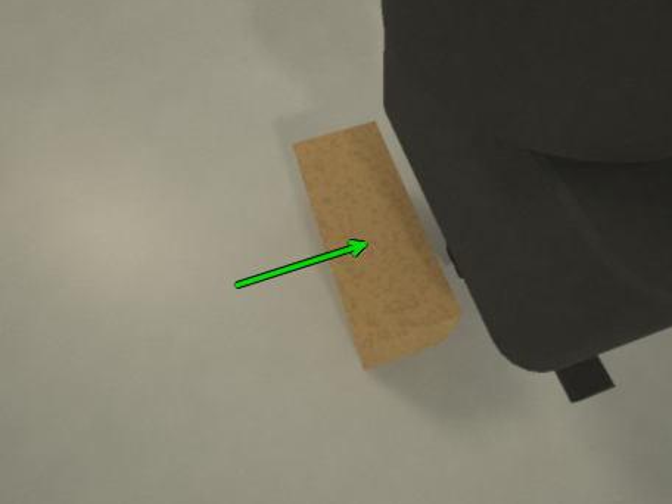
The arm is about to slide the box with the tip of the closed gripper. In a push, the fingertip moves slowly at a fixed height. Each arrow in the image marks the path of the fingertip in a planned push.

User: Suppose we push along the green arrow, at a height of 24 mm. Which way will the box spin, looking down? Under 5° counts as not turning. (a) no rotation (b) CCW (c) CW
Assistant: a
